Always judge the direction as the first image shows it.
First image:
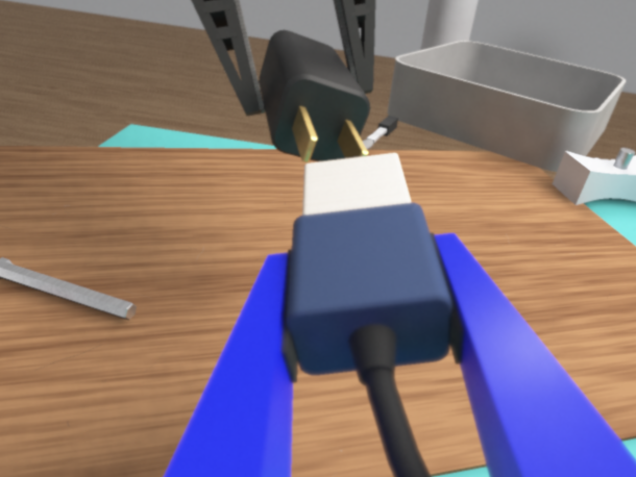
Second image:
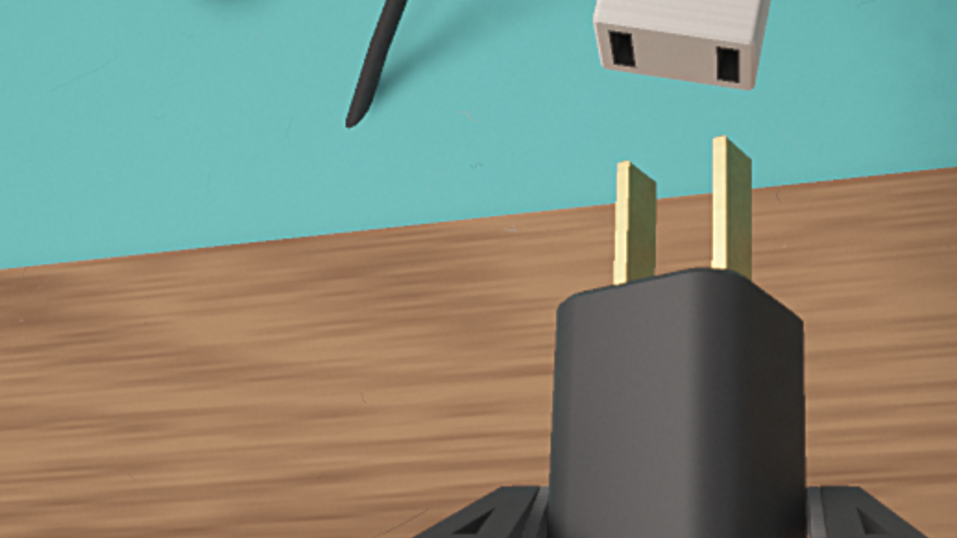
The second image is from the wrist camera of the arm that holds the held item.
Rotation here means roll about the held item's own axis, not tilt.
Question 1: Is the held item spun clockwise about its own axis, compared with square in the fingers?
yes

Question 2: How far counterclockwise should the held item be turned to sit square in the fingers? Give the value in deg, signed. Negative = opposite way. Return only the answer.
28.0
